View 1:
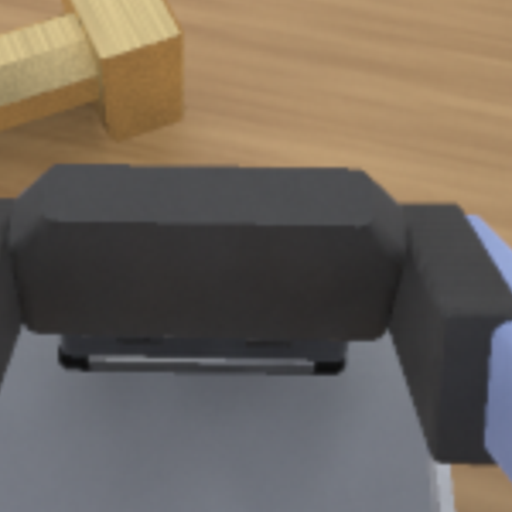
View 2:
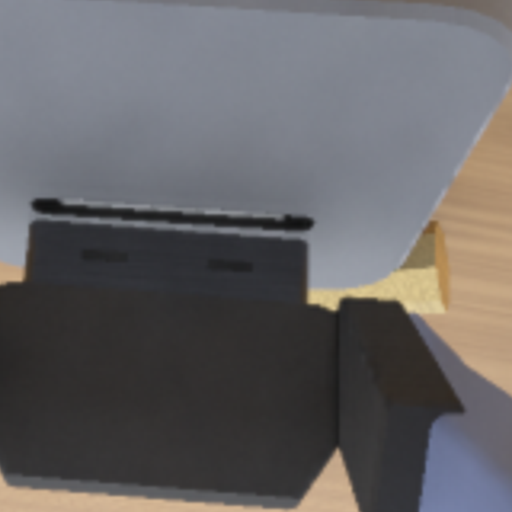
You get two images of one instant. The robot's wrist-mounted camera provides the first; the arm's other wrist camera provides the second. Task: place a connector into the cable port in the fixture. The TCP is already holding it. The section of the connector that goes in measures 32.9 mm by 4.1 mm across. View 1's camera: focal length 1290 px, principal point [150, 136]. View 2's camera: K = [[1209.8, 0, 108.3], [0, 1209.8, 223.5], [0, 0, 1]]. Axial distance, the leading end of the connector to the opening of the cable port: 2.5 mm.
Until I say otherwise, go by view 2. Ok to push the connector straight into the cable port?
Yes. It's lined up and straight, so slide it straight in.
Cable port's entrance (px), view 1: [201, 354]
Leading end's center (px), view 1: [203, 343]
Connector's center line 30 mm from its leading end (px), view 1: [207, 196]
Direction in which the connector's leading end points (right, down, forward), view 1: [0.02, 0.60, 0.80]
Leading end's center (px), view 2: [168, 235]
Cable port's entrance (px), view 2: [171, 215]
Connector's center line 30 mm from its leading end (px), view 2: [151, 489]
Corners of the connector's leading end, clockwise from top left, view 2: [29, 217], [310, 238], [305, 252], [31, 231]
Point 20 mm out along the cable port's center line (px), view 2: [162, 377]
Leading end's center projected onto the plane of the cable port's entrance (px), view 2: [169, 215]
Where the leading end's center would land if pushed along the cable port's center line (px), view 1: [203, 354]
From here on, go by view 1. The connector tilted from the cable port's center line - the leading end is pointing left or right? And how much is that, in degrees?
0°
